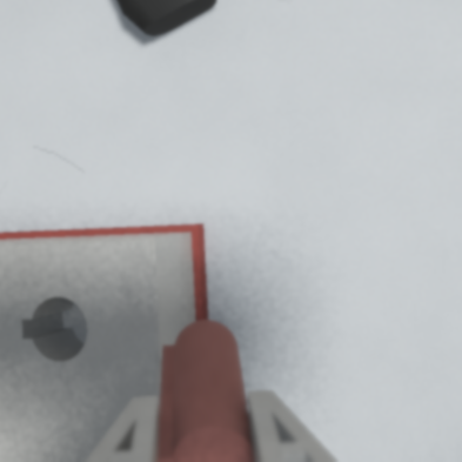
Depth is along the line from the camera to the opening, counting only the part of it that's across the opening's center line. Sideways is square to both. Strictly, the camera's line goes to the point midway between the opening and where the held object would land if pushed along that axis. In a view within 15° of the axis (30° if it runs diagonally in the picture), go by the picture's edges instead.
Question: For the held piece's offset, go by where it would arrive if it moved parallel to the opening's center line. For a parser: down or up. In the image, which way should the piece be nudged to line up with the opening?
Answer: up
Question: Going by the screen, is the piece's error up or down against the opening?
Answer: The error is down on the screen.
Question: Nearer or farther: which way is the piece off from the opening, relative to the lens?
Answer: Nearer
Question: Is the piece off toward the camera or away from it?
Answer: toward
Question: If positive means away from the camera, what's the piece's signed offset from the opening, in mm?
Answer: -31.7 mm
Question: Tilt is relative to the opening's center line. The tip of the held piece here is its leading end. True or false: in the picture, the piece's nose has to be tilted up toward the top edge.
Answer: False
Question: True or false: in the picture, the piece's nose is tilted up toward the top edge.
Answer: True
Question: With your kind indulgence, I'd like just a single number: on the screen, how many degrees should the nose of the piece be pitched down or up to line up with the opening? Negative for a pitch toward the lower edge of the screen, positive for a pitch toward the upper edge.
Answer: -18°
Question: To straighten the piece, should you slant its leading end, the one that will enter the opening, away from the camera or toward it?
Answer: toward
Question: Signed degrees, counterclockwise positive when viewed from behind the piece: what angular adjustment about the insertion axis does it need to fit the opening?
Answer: +2
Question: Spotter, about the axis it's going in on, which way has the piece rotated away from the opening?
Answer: Clockwise
